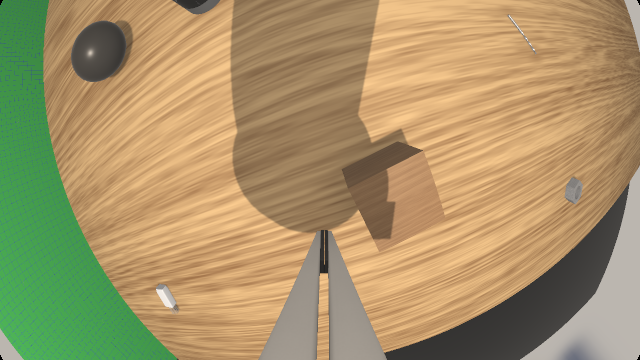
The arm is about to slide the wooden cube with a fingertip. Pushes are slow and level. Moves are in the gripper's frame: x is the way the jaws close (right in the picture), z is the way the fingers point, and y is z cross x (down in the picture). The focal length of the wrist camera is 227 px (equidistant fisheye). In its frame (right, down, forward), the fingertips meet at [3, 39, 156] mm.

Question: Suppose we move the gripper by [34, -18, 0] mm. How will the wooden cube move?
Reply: It slides along with almost no turn.

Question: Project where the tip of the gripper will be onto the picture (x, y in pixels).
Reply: [374, 212]

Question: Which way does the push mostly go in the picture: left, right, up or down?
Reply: right

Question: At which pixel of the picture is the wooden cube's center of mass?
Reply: [390, 192]

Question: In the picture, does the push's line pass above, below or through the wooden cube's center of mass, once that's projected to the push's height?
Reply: Through it
